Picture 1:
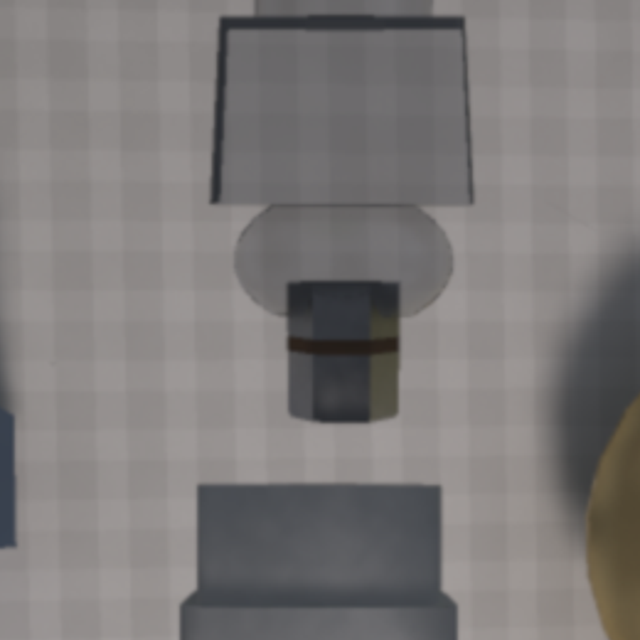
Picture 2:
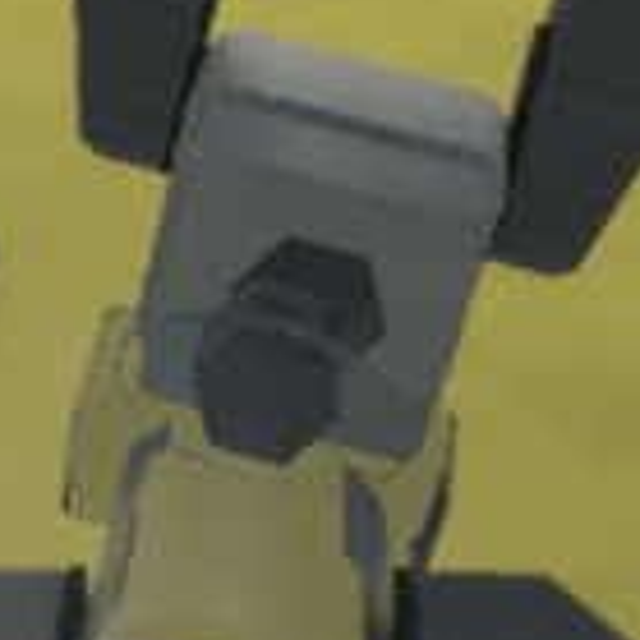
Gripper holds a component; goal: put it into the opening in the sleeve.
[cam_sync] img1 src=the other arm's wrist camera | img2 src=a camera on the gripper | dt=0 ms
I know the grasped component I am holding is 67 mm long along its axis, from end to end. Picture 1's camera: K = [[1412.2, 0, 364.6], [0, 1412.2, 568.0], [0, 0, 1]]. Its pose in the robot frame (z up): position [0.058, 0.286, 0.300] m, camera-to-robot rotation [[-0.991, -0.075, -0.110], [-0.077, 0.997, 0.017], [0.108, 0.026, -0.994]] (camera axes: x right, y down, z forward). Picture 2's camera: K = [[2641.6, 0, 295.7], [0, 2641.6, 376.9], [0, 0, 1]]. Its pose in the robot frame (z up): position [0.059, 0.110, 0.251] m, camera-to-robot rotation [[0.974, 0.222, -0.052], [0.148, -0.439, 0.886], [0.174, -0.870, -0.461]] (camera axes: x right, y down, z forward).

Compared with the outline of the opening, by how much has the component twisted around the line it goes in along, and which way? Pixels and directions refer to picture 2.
Clockwise, 3°.
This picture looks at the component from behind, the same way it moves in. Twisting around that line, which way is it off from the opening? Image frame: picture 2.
Clockwise.
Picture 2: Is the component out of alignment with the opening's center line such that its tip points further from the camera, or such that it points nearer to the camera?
Further
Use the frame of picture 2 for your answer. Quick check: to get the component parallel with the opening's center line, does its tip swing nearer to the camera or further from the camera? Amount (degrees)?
Nearer, 9°
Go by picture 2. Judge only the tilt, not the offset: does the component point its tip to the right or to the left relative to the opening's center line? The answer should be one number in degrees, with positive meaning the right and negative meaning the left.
-1
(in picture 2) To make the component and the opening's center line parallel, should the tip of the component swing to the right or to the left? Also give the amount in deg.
Right, 1°
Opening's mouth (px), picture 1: (319, 484)
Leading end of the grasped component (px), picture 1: (343, 417)
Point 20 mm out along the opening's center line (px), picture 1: (320, 268)
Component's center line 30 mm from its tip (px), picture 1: (343, 80)
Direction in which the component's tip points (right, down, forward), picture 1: [0.00, 0.97, 0.23]
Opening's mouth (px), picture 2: (309, 310)
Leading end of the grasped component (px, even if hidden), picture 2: (271, 344)
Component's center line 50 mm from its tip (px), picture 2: (245, 597)
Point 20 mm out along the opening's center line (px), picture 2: (290, 432)
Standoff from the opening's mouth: 6.3 mm
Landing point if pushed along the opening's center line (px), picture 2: (277, 308)
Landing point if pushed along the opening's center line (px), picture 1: (343, 484)
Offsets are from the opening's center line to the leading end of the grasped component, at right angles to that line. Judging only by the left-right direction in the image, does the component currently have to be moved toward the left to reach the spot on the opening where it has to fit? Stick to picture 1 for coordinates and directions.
Yes
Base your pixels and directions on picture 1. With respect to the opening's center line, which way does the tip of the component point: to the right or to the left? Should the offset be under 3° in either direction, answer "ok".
ok
